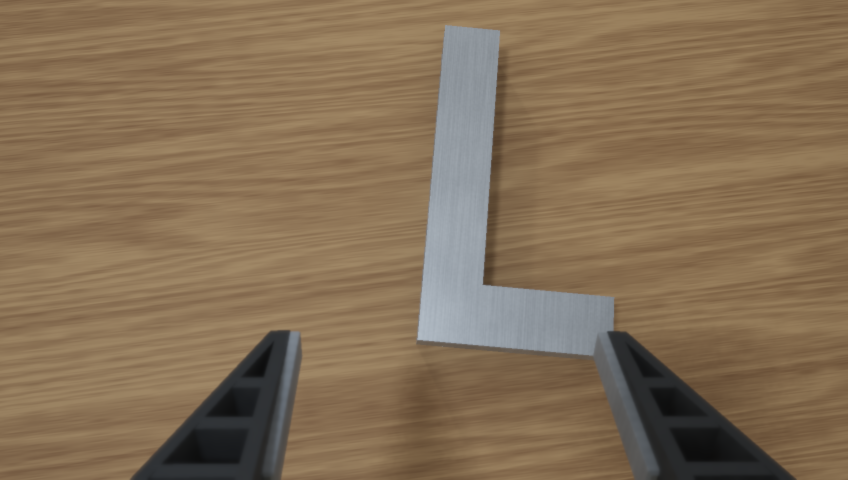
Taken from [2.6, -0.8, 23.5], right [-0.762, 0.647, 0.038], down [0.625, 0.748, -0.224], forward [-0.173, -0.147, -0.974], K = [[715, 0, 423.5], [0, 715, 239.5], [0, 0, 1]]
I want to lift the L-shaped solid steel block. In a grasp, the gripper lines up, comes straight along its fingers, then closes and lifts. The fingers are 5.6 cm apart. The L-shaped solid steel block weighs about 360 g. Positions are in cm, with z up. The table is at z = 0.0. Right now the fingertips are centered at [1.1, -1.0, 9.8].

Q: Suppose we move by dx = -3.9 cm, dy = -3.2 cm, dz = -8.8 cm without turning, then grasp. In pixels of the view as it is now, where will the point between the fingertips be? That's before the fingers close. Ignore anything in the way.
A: [454, 212]

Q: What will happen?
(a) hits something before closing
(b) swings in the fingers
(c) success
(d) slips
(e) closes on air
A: c

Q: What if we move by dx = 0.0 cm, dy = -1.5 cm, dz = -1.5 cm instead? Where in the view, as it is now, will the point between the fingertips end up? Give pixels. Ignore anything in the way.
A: [399, 295]

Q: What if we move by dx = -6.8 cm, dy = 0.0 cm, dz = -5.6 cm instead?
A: [617, 202]

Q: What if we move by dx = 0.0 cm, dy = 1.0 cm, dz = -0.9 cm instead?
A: [477, 384]

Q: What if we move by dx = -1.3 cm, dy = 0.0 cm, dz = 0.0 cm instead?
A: [500, 298]
